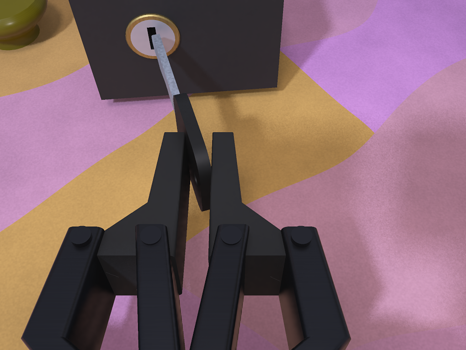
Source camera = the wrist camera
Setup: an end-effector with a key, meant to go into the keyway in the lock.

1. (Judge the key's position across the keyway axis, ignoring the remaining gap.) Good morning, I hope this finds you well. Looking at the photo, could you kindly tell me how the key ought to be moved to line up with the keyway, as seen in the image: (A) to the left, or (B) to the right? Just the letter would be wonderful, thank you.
A
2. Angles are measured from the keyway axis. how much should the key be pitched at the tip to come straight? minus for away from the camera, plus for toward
-3°
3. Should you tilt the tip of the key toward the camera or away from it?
away
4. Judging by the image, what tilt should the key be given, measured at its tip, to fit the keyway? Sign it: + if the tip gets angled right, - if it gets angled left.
13°
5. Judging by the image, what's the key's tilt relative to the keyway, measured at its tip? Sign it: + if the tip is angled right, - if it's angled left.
-13°
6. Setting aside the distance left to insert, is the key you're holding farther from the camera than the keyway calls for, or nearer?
Nearer
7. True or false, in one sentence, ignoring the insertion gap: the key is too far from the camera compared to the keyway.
False, it is not too far from the camera.
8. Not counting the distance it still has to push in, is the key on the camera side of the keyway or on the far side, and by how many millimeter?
On the camera side, 2.0 mm.
